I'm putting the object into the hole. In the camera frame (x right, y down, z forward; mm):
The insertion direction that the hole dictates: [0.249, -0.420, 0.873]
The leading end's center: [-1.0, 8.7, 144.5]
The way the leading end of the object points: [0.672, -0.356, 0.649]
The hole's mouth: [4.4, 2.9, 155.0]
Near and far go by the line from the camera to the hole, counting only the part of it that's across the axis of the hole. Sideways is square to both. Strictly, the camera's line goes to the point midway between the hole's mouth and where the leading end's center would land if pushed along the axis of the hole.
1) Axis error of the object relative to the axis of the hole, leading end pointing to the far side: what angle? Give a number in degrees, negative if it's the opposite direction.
-14.4
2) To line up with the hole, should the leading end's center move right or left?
right
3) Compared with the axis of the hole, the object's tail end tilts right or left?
left
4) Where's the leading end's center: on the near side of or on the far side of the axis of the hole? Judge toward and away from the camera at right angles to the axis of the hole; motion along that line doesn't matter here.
far side
